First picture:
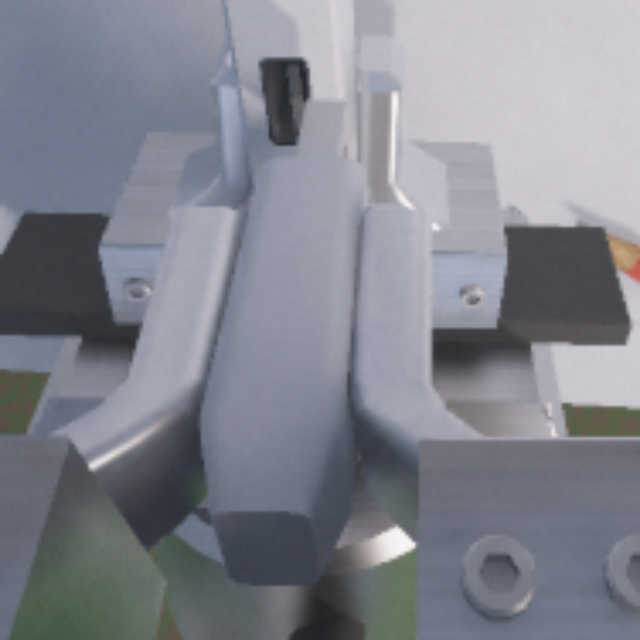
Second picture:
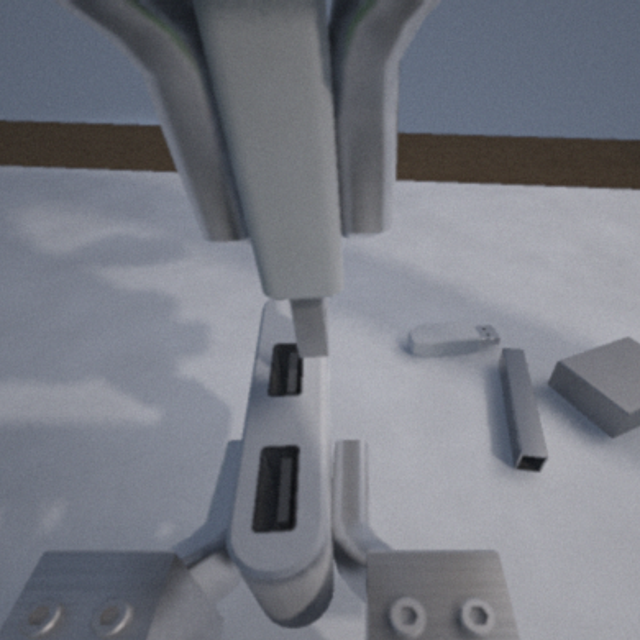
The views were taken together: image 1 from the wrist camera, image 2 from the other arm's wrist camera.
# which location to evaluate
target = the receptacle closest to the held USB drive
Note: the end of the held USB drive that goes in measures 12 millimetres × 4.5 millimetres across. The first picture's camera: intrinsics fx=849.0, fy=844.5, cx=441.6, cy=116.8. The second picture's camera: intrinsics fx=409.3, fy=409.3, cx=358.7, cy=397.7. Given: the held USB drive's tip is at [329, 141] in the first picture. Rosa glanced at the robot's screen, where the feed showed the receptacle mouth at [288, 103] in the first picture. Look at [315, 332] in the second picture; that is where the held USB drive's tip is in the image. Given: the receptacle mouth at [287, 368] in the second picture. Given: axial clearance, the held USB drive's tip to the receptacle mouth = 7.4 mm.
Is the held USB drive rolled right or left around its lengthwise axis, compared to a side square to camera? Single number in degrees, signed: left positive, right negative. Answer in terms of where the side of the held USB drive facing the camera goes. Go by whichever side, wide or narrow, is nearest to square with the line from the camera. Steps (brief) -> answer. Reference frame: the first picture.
Across its leading end, its midline runs from [309, 141] to [349, 141]
Square to the camera, that would run from [309, 138] to [349, 144]
So it's rolled about 10° left
So: 10
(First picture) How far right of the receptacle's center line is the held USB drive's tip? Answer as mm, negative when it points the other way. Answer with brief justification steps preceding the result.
Leading end at [329, 141], receptacle at [288, 103]
Gap along the axis ≈ 7.4 mm
Pushed straight in, it lands at [333, 101]
Its miss has a component of 44.6 px right
Scale that way ≈ 8.48 px/mm
Offset = 44.6 / 8.48 = 5.3 mm
So: 5.3
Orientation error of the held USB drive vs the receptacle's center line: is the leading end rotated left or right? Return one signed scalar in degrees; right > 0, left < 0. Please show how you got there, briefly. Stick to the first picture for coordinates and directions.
Leading end at [329, 141]
30 mm back along its center line: [295, 368]
If it were straight, that would be at [307, 368]
The difference has a component of 11.2 px left
At about 11.85 px/mm, that's 11.2 / 11.85 = 0.9 mm
Its rear end leans asin(0.9 / 30) = 2° that way, so its leading end points right
So: 2
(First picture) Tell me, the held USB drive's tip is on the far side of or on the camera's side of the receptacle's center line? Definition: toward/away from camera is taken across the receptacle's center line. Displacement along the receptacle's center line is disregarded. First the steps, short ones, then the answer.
The first picture: leading end at [329, 141], receptacle at [288, 103]
The second picture: leading end at [315, 332], receptacle at [287, 368]
Let g be the gap along the axis, d the offset away from the first picture's camera, and s the offset to the right in the first picture
s ≈ 5.3 mm
In the first picture it looks 3.5 mm out along the axis: 0.62 g + 0.78 d - 0.03 s = 3.5
In the second picture it looks 4.8 mm out along the axis: 0.73 g - 0.64 d - 0.24 s = 4.8
Solving: g = 7.3 mm, d = -1.1 mm
So: camera's side
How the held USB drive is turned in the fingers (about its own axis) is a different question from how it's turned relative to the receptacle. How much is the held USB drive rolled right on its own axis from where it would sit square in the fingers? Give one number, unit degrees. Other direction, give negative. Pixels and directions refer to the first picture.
0
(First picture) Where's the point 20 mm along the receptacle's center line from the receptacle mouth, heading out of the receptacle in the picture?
[268, 223]
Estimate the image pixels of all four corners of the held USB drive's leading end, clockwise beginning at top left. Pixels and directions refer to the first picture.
[305, 99], [346, 99], [352, 180], [314, 179]
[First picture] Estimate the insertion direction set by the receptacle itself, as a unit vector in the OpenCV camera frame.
[-0.04, -0.63, 0.78]
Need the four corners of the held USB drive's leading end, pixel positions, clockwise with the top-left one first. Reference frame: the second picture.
[302, 310], [328, 309], [329, 357], [299, 359]
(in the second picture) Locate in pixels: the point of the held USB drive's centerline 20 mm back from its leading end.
[297, 205]
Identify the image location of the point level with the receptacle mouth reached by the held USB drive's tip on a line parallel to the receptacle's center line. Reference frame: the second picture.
[318, 366]
